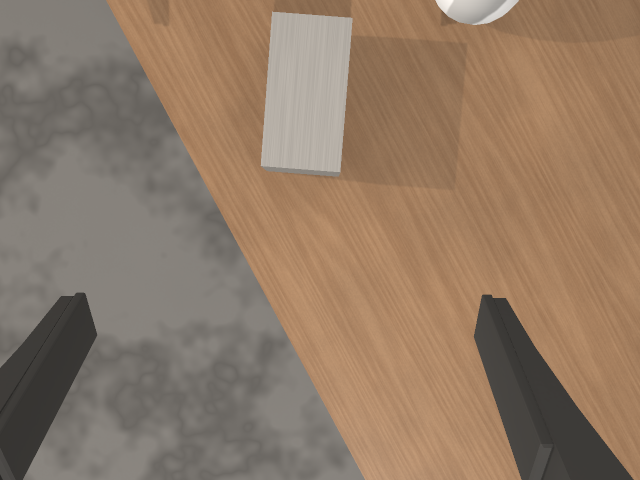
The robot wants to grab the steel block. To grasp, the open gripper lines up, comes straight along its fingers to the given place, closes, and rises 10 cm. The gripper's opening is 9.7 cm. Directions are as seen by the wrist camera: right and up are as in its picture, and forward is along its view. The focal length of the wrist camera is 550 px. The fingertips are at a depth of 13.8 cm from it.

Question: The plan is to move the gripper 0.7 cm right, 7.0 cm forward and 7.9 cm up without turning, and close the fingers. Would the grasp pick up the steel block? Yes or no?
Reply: Yes
